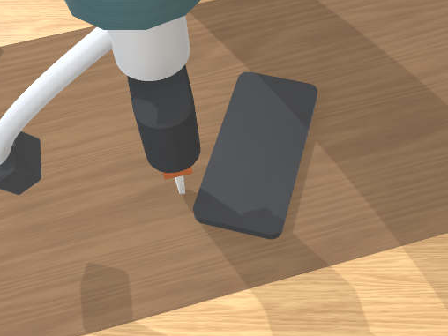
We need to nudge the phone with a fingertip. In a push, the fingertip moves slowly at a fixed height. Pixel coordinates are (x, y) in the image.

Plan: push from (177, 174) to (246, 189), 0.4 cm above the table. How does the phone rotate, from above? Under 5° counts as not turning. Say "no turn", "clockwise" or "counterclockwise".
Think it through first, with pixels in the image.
In the image, it goes mostly right.
The center of mass is at (258, 149).
The push's line passes below the center of mass.
Pushing right, below the center of mass, turns it counterclockwise.
Answer: counterclockwise
